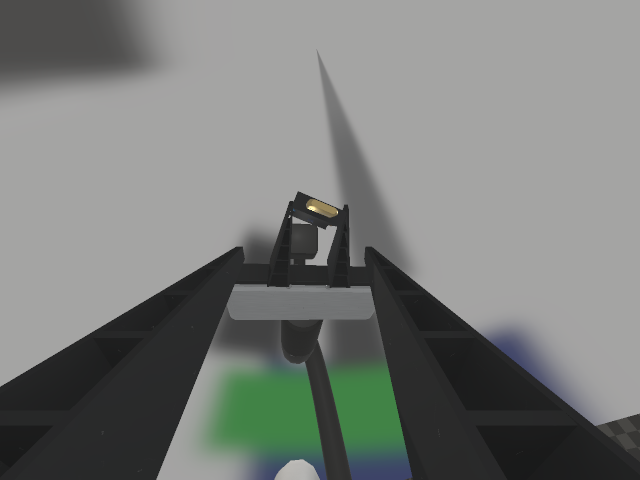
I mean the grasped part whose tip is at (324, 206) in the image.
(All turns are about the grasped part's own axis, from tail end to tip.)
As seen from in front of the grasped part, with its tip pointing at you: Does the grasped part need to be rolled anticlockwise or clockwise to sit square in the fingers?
anticlockwise
